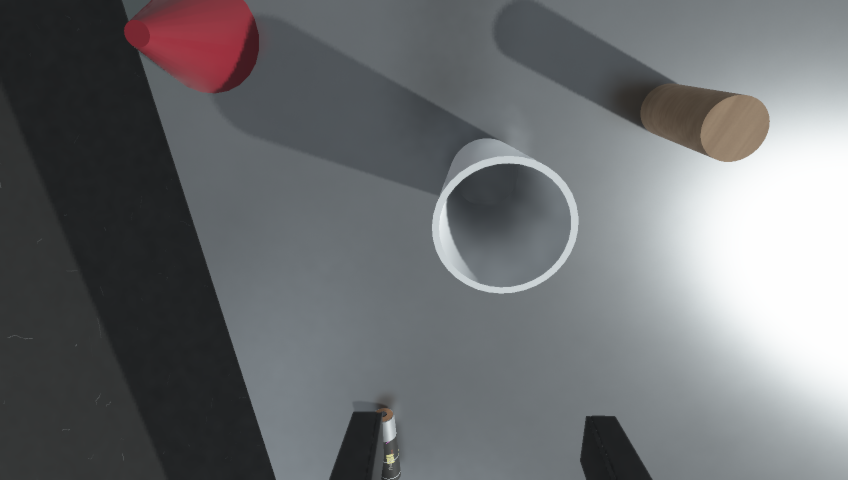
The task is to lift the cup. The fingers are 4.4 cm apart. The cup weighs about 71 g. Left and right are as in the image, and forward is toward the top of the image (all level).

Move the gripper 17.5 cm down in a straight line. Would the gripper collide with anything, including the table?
No
